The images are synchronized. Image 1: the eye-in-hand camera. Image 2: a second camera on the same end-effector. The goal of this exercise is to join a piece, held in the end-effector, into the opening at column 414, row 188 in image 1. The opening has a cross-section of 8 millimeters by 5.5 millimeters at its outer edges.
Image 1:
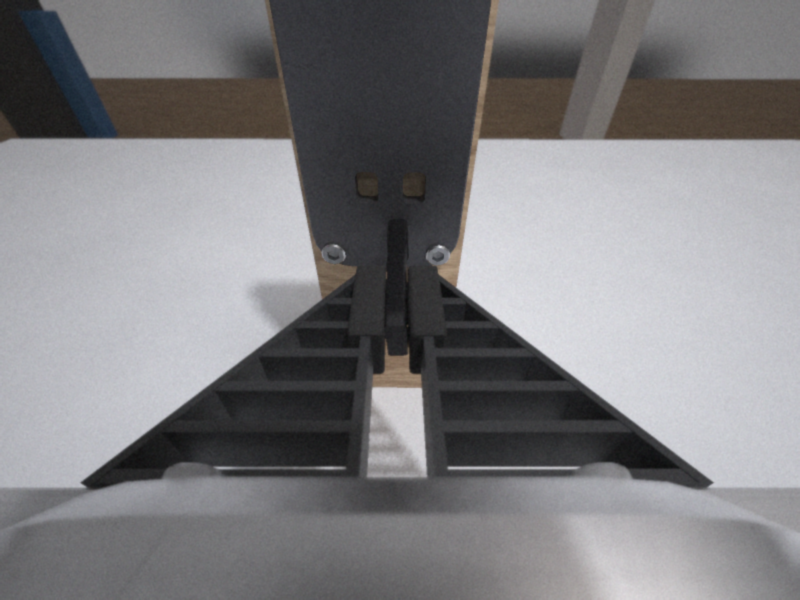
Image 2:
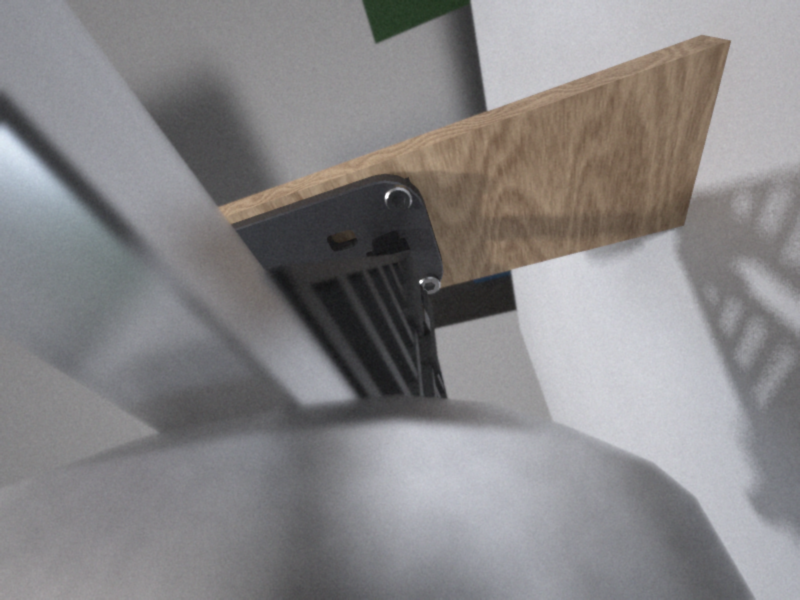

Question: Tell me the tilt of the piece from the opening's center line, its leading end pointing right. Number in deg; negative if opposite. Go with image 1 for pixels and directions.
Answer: -1

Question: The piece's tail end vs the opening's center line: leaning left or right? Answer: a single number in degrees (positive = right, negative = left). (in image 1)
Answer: 1

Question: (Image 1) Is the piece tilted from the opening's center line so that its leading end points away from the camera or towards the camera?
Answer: Towards

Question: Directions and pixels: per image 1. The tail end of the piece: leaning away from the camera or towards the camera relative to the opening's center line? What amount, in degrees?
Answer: Away, 7 deg

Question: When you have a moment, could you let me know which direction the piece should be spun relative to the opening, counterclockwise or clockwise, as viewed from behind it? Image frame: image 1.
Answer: Clockwise

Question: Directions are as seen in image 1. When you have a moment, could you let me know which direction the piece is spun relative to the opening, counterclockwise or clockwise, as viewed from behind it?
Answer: Counterclockwise

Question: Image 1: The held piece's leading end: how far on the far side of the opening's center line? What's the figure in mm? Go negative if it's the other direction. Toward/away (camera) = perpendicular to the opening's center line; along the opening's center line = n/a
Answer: 11.3

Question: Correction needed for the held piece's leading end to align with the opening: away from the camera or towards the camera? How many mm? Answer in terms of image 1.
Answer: Towards, 11.3 mm

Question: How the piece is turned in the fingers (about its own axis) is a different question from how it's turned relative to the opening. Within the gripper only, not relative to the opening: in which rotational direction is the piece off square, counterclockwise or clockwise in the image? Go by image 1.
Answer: Counterclockwise

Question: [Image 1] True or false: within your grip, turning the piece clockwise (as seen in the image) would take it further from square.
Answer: False

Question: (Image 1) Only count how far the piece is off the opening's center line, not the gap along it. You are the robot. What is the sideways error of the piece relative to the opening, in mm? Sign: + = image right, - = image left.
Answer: -4.0 mm

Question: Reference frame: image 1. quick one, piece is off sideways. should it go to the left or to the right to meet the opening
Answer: to the right

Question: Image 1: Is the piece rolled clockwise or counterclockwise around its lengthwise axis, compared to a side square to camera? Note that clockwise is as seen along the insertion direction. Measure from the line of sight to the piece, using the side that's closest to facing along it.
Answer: Counterclockwise
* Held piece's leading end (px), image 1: [398, 230]
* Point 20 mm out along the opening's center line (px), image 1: [415, 230]
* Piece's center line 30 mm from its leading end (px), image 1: [396, 318]
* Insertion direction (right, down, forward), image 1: [0.02, -0.67, 0.74]
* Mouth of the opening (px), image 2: [342, 241]
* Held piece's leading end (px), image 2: [386, 242]
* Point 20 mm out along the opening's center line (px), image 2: [333, 289]
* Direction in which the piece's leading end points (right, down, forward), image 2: [-0.12, -0.65, 0.76]
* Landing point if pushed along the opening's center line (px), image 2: [386, 241]
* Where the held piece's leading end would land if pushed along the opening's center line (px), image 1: [398, 229]
